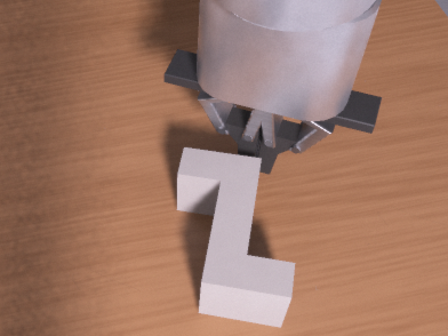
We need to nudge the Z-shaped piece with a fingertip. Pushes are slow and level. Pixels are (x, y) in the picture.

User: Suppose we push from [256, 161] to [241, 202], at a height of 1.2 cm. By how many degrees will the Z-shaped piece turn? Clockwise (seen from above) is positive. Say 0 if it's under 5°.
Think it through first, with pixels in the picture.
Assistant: In the picture, it goes mostly down.
The center of mass is at [230, 234]. Projected to the push's height, it's at [229, 239].
The push's line passes through the center of mass.
Pushing down, through the center of mass, slides it with almost no turn.
Answer: 0
